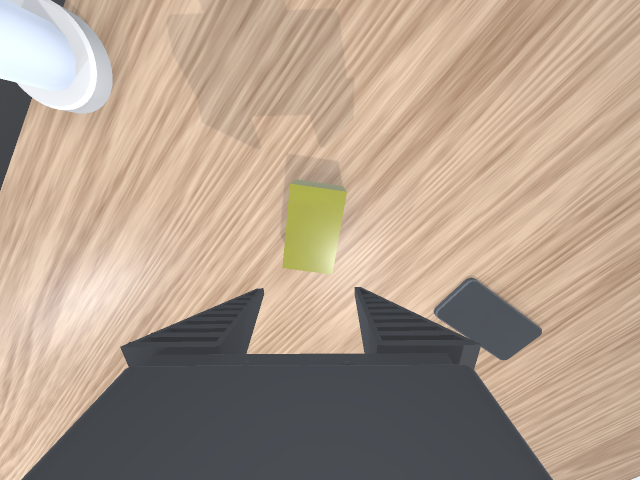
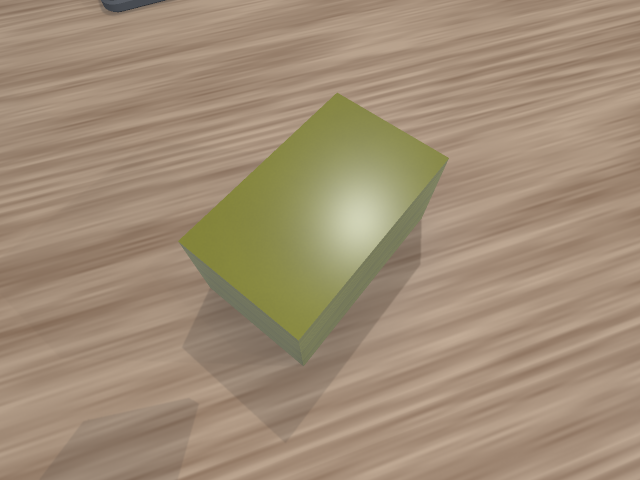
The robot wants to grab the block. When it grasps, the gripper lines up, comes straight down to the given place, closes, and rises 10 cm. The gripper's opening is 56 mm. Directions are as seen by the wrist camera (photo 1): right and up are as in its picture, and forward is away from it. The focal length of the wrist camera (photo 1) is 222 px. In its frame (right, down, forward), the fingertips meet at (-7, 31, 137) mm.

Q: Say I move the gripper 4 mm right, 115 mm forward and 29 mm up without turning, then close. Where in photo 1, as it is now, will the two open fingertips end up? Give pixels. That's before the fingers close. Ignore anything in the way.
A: (292, 242) and (341, 241)

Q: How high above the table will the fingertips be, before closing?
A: 34 mm

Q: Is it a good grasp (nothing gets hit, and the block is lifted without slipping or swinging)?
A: No.
